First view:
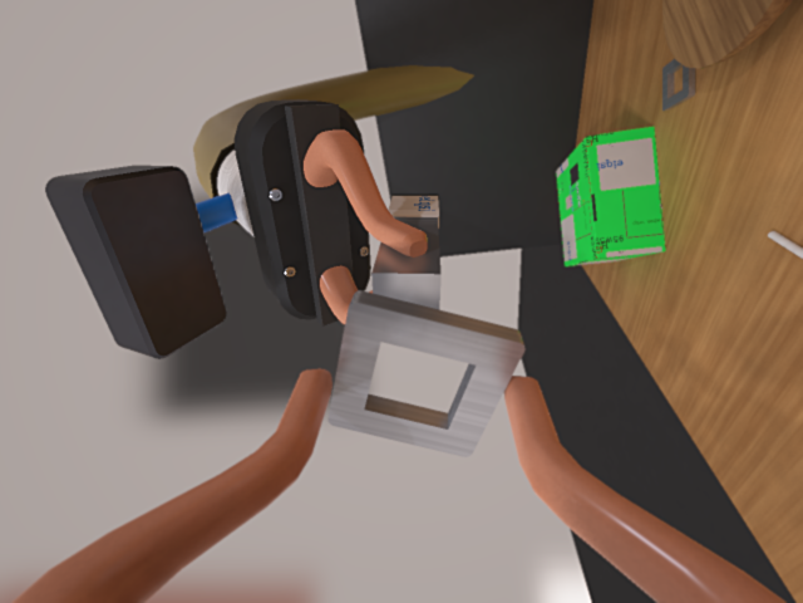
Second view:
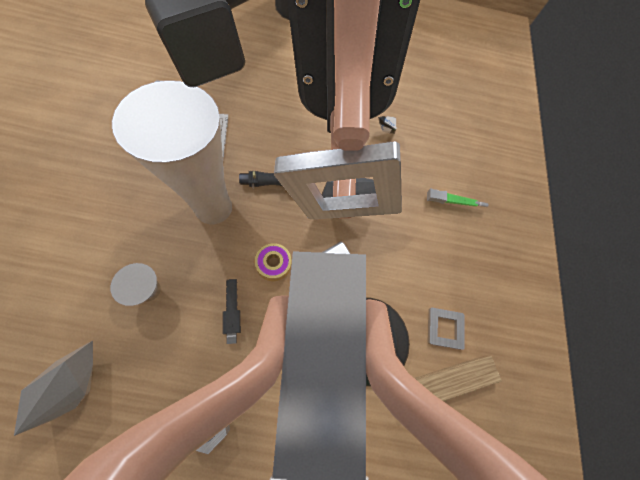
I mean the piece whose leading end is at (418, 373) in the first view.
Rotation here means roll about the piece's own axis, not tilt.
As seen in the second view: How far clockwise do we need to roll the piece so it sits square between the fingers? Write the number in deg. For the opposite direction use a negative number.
+14
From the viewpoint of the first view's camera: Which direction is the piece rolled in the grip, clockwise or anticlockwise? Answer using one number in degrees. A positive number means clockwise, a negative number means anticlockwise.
+14
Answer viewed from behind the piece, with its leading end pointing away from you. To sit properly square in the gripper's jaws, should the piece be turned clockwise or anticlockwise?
Anticlockwise
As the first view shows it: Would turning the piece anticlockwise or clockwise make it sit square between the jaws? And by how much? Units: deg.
Anticlockwise, 14°
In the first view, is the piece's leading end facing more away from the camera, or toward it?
Away
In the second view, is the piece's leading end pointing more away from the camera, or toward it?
Toward
